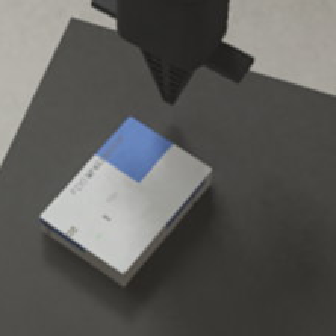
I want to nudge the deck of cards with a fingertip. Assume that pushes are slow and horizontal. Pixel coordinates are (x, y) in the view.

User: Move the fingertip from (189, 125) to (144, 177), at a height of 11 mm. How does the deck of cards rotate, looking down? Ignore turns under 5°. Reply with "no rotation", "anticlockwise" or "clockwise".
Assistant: no rotation
